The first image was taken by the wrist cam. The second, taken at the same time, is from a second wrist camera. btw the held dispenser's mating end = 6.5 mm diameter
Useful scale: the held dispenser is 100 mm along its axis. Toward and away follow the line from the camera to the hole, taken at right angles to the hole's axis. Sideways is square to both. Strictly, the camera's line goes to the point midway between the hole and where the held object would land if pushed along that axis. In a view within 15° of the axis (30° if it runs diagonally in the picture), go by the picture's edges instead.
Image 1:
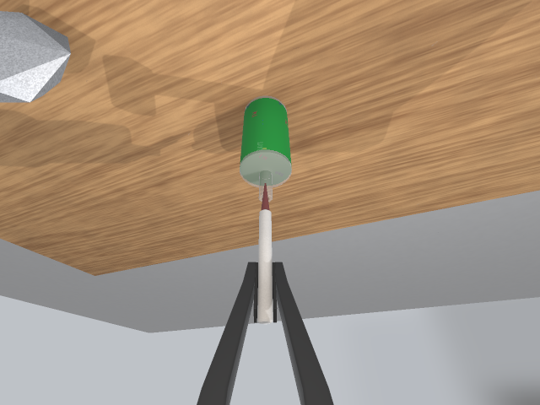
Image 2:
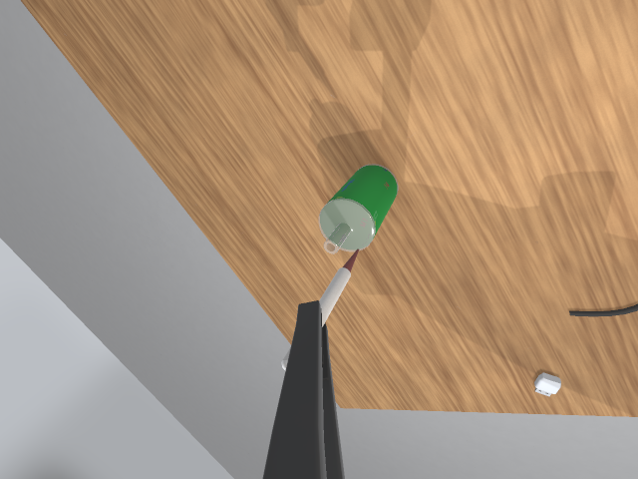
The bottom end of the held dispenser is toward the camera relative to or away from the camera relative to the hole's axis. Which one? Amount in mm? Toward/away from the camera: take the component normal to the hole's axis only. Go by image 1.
Toward, 22.2 mm
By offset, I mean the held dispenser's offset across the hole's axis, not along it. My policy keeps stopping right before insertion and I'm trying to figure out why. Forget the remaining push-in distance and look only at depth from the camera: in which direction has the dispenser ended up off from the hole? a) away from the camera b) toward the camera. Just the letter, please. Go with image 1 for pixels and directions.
b
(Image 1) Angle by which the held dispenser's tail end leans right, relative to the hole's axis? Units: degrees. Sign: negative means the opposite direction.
0
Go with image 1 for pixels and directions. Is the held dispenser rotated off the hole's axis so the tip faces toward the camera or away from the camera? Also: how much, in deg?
0 degrees
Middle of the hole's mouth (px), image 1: (265, 198)
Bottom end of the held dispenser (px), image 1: (265, 183)
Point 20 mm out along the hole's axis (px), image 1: (265, 218)
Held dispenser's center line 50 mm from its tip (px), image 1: (265, 241)
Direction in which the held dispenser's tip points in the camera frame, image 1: [0.00, -0.80, 0.60]
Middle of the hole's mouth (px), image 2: (330, 247)
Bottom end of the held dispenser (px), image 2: (358, 249)
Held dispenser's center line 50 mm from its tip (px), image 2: (330, 296)
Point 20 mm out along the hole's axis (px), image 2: (319, 262)
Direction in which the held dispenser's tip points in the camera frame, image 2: [0.42, -0.50, 0.76]
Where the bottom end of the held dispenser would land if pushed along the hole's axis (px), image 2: (359, 247)
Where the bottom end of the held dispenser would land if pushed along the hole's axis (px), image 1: (265, 181)
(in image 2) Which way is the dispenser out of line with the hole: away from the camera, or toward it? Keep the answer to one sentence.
It is out of line toward the camera.
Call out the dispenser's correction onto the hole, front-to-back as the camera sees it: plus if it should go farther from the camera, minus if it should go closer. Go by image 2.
+14.0 mm
